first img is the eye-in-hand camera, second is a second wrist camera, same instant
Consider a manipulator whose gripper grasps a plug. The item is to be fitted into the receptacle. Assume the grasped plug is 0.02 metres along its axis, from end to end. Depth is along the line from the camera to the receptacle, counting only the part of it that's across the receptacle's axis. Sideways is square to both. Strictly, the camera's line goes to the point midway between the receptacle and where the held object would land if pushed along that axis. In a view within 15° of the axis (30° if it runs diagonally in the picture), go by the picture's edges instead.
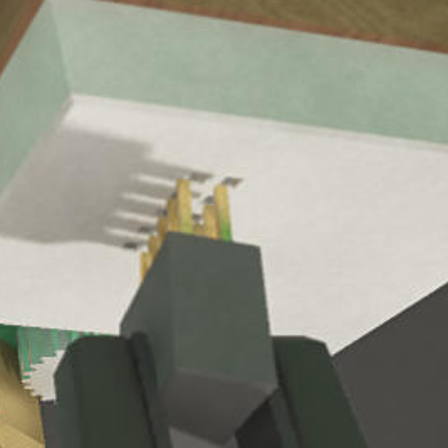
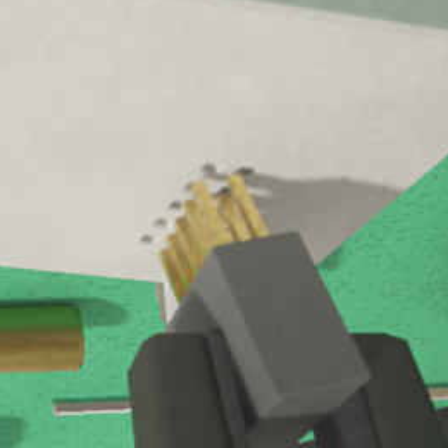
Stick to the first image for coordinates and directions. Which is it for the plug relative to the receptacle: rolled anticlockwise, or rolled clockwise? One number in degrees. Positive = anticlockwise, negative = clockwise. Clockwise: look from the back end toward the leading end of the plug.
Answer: 12
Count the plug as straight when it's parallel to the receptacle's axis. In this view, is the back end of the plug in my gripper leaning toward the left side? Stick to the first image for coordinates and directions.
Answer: Yes
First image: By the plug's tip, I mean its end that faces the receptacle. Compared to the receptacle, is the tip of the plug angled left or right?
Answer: Right.
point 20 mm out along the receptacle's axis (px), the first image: [232, 415]
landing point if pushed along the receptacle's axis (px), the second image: [194, 209]
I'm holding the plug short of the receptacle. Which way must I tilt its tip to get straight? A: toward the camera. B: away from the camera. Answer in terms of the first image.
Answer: A
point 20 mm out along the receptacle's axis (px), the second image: [241, 412]
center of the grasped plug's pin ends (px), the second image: [196, 216]
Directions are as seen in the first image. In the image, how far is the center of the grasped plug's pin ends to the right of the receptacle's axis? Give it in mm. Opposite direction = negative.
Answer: 0.1
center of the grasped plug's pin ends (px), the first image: [180, 223]
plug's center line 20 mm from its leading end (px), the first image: [191, 417]
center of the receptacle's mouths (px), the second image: [194, 208]
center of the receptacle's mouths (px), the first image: [178, 216]
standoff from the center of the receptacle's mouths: 0.8 mm
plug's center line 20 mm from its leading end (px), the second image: [286, 420]
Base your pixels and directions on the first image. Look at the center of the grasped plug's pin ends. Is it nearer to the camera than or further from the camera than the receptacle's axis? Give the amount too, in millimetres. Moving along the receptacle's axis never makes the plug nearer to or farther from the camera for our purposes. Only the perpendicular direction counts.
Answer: nearer, 0.1 mm
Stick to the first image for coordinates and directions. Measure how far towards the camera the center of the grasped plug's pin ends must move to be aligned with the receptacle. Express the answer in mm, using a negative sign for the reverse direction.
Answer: -0.1
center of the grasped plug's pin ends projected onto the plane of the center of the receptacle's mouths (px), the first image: [178, 216]
